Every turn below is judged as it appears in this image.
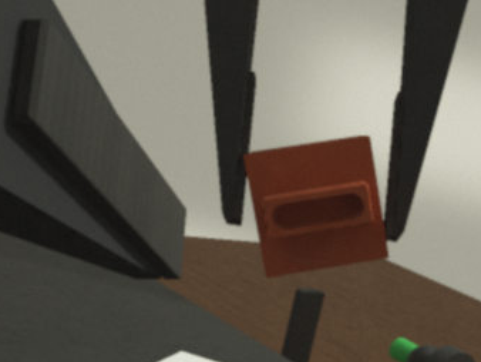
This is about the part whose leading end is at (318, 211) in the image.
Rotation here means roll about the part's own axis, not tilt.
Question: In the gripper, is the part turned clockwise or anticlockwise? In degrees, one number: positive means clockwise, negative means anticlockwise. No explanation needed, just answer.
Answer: -15
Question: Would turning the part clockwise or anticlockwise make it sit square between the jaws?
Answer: clockwise
